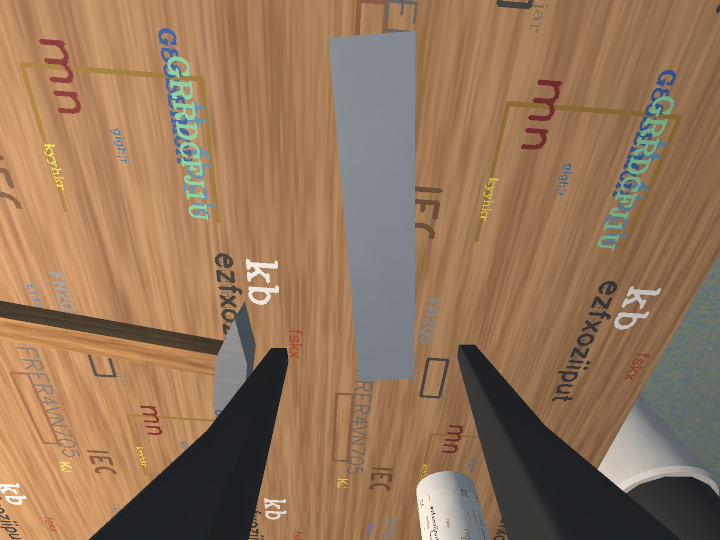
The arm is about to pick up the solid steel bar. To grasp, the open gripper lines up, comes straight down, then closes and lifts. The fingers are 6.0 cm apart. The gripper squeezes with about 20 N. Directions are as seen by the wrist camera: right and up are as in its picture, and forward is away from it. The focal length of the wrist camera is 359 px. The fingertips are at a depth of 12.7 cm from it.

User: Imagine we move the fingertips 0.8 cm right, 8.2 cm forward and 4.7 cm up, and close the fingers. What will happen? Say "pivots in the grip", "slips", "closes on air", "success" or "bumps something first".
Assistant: success

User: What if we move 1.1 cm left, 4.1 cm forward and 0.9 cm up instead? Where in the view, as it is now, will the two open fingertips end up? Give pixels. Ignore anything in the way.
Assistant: (282, 314) and (411, 311)
